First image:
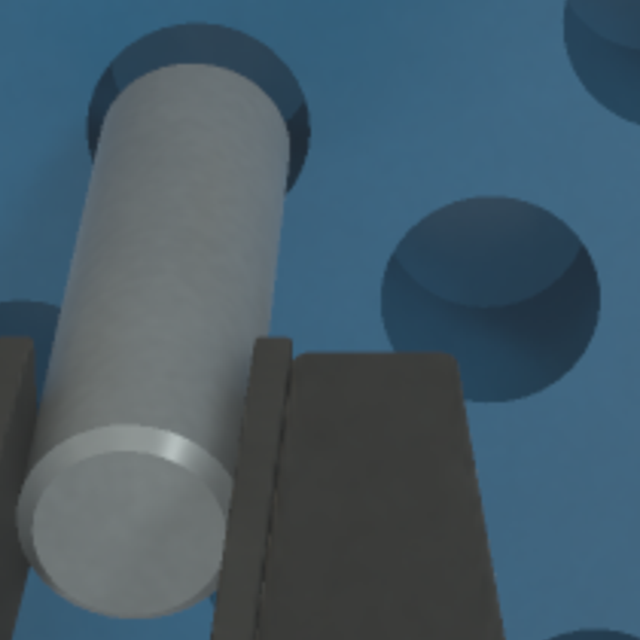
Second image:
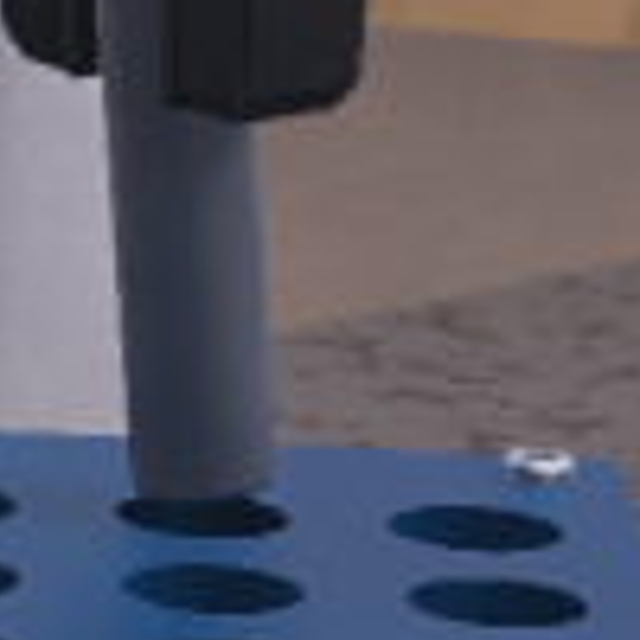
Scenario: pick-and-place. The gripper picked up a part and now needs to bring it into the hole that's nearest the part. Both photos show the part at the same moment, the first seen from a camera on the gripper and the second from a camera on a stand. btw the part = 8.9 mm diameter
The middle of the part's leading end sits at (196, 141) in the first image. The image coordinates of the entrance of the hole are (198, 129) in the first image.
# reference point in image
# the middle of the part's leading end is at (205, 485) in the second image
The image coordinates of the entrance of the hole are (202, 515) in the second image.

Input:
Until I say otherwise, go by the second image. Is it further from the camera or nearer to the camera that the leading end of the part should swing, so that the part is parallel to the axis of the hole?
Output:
nearer

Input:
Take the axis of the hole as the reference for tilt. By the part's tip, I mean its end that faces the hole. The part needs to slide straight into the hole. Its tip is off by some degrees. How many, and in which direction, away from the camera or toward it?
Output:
4.2 degrees, away from the camera.

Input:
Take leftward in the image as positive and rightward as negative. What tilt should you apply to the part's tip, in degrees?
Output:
7.9°

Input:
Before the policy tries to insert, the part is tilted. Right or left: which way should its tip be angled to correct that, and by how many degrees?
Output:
Left, 7.9 degrees
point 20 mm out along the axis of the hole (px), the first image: (168, 286)
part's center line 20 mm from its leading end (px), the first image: (157, 368)
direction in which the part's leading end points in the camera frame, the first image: [0.00, -0.37, 0.93]
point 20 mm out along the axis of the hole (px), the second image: (227, 182)
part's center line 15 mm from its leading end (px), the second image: (189, 241)
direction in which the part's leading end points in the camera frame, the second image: [0.11, 0.87, 0.48]
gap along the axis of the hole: 1.8 mm
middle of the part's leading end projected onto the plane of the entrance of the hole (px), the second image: (203, 515)
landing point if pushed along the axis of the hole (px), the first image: (198, 128)

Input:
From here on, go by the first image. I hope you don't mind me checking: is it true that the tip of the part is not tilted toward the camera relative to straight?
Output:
No
